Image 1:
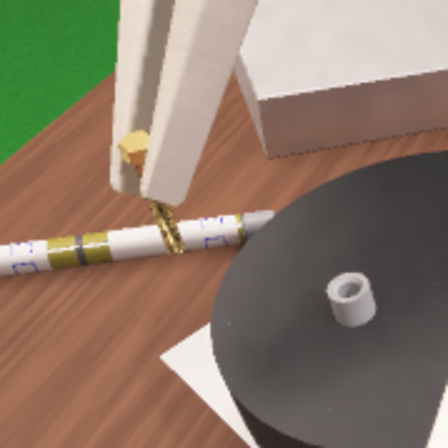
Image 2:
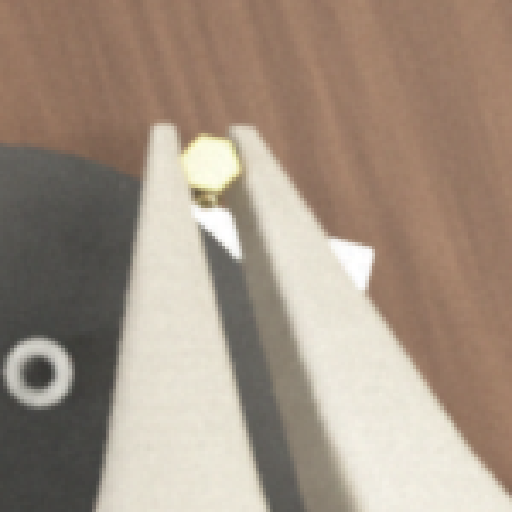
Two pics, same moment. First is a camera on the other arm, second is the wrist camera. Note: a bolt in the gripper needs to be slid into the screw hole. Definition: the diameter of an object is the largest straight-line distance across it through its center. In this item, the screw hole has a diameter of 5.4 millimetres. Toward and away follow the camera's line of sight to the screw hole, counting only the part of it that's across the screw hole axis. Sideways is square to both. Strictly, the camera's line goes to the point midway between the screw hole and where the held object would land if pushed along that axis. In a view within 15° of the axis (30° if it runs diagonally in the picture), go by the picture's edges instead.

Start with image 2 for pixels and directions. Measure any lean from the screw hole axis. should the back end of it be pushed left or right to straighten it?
right
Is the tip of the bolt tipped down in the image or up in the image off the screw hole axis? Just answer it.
Up
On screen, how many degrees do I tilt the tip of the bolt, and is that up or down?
2°, down
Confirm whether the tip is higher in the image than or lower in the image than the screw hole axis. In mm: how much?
22.5 mm higher
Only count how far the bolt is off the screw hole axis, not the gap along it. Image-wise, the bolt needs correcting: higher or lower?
Lower
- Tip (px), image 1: (176, 249)
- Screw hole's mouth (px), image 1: (347, 287)
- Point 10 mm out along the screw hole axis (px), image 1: (337, 254)
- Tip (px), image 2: (206, 198)
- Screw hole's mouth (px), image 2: (38, 372)
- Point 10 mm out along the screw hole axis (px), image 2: (35, 369)
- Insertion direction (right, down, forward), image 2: [0.09, 0.17, 0.98]
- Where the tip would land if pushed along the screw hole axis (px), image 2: (193, 223)
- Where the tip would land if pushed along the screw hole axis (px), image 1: (210, 320)
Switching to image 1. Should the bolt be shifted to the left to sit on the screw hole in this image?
No
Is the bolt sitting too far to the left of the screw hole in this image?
Yes
